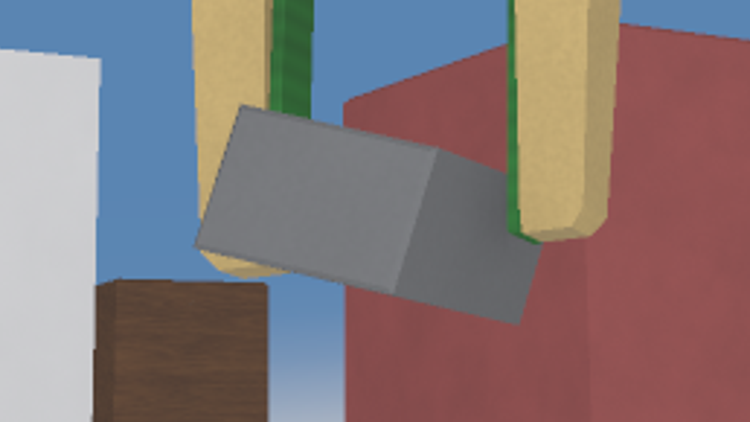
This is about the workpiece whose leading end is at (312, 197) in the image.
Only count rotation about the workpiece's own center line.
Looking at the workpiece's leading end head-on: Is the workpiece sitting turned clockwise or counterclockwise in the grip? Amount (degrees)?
19° clockwise
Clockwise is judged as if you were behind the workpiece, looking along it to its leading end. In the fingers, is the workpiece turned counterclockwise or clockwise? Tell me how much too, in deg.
19° counterclockwise
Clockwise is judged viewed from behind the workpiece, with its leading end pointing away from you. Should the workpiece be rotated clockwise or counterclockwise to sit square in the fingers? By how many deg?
19° clockwise
